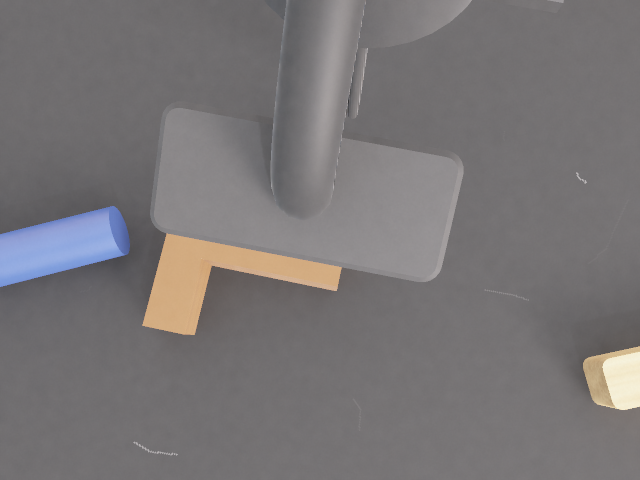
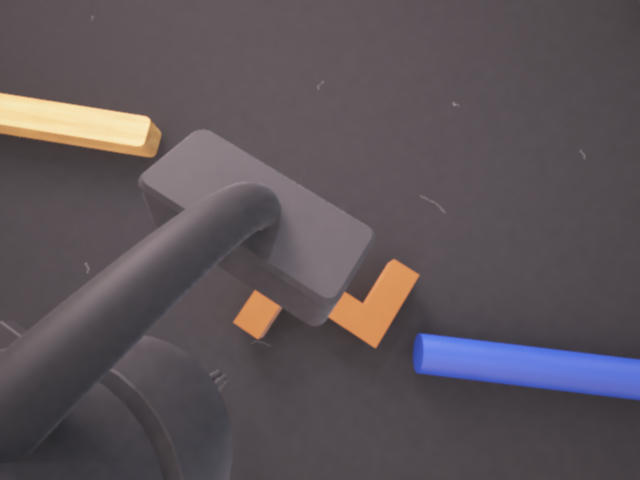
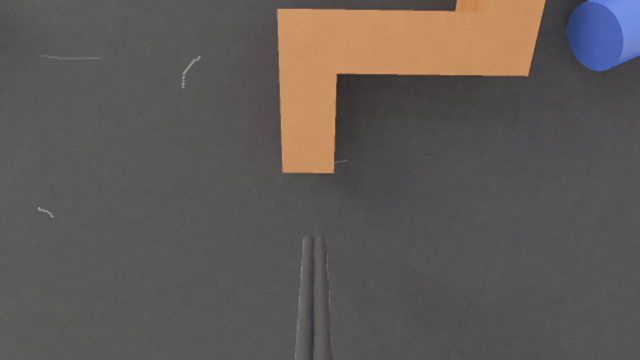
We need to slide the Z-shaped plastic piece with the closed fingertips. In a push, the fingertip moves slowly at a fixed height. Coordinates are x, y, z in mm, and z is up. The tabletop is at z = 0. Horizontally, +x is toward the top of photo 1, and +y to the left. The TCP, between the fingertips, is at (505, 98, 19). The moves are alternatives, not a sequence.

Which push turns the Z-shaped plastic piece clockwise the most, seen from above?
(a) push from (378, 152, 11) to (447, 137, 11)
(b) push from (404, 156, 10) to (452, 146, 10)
(b)
